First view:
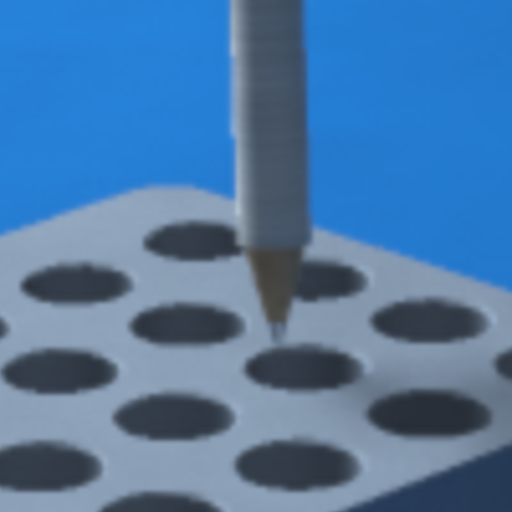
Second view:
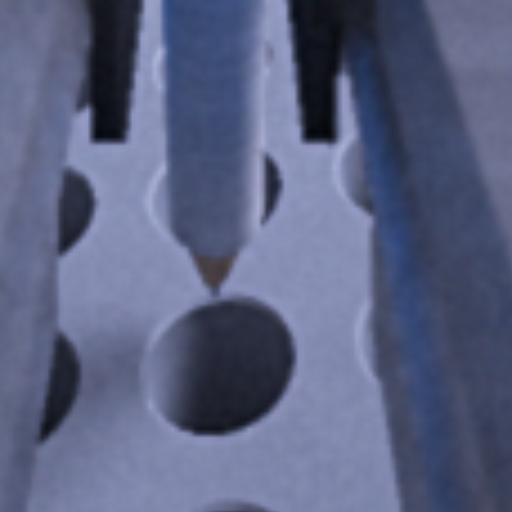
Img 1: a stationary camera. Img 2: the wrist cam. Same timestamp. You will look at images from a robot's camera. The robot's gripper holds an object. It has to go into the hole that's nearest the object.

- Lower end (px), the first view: (277, 346)
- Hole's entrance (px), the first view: (307, 367)
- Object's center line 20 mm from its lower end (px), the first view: (272, 187)
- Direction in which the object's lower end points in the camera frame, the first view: [0.06, 0.99, 0.11]
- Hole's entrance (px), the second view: (217, 361)
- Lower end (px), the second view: (214, 293)
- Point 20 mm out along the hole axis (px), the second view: (183, 208)
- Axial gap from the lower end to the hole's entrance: 4.1 mm
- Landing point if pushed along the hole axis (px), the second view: (220, 322)
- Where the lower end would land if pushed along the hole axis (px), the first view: (279, 376)
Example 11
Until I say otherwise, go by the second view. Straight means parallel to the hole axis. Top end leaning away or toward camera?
toward
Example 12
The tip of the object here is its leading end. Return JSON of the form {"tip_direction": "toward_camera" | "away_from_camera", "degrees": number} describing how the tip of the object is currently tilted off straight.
{"tip_direction": "away_from_camera", "degrees": 10.6}
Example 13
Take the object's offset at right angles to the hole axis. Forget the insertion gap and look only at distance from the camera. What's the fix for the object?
Move it toward the camera.
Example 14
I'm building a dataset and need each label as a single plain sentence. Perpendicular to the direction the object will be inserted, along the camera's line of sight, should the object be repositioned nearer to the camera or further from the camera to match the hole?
It should be repositioned nearer to the camera.
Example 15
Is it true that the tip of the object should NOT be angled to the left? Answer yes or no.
yes
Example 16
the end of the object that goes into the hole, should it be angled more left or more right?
right
